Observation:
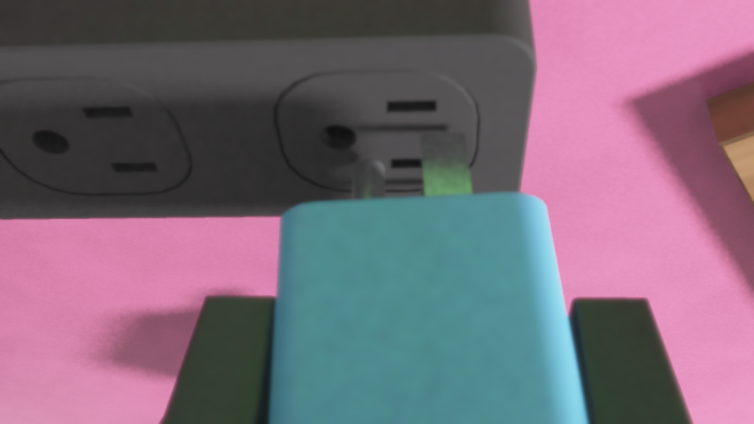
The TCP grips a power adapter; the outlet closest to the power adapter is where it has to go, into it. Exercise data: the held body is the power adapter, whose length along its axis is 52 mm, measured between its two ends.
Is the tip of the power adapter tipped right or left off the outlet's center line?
Left
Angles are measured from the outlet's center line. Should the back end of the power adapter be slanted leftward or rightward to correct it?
It should be slanted leftward.
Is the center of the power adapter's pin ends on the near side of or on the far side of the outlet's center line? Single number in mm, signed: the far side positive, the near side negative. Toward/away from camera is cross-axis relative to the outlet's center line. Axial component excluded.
+4
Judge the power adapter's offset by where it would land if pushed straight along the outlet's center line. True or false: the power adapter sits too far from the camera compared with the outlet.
True
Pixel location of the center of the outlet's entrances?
(377, 136)
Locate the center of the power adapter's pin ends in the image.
(407, 164)
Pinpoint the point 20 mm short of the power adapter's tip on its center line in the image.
(414, 279)
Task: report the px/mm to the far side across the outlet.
4.5
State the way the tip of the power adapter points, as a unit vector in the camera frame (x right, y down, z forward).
[-0.03, -0.81, 0.59]
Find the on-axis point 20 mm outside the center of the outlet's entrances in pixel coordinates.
(373, 251)
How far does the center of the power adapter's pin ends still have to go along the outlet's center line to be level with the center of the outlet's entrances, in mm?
2 mm
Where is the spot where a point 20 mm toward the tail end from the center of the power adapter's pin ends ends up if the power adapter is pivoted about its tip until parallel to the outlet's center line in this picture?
(405, 279)
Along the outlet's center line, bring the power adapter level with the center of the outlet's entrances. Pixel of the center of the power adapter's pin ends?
(407, 155)
